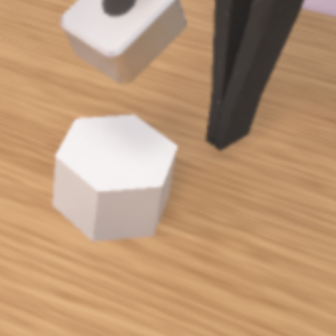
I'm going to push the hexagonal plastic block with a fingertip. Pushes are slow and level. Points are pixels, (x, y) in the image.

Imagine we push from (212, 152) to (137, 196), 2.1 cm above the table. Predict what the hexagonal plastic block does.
It slides, and turns clockwise by about 45° (seen from above).

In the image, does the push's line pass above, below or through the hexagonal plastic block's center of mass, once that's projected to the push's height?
Below it

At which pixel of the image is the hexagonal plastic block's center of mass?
(113, 176)

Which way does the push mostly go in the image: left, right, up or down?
left
